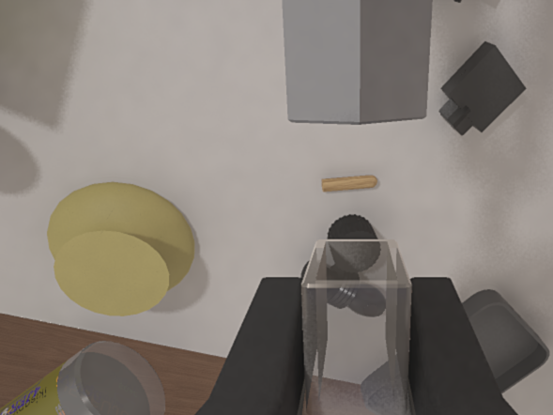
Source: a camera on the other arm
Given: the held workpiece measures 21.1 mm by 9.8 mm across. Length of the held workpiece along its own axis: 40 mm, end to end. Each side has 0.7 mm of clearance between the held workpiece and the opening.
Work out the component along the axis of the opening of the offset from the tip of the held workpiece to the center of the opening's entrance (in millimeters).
20.7 mm

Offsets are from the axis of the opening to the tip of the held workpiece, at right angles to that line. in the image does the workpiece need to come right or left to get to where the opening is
left

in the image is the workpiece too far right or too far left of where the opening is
too far right

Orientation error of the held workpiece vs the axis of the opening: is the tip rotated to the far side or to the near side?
Far side

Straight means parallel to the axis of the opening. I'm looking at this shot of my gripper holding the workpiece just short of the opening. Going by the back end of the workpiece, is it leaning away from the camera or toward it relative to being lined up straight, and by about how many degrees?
Toward the camera, 3°

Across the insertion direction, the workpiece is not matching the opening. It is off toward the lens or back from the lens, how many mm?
Toward the lens, 5.4 mm.

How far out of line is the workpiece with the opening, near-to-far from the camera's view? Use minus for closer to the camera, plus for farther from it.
-5.4 mm

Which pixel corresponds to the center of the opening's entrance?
[356, 257]

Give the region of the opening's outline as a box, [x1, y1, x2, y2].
[315, 241, 397, 280]

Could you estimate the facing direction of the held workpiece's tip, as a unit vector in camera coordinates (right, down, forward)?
[-0.01, 0.93, 0.36]

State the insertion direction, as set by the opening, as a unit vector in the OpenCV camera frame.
[0.00, 0.95, 0.32]

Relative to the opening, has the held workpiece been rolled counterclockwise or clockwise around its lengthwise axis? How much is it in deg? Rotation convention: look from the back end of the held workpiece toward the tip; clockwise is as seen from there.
Clockwise, 28 degrees

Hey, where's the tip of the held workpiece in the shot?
[364, 120]

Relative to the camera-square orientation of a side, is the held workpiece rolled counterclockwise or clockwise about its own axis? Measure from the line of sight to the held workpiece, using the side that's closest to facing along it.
Clockwise

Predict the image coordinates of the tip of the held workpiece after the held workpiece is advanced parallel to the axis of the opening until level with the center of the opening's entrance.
[363, 267]

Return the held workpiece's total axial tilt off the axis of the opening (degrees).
3 degrees
